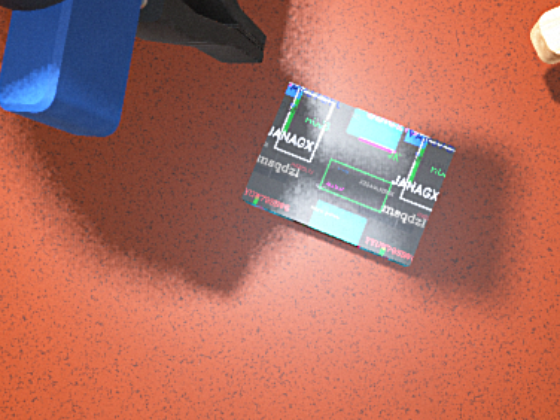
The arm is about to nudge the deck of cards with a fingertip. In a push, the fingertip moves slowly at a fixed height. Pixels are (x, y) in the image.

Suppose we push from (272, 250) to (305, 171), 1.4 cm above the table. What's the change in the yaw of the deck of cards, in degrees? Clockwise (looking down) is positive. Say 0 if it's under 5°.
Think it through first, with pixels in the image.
In the image, it goes mostly up.
The center of mass is at (348, 176).
The push's line passes left of the center of mass.
Pushing up, left of the center of mass, turns it clockwise.
Answer: 22
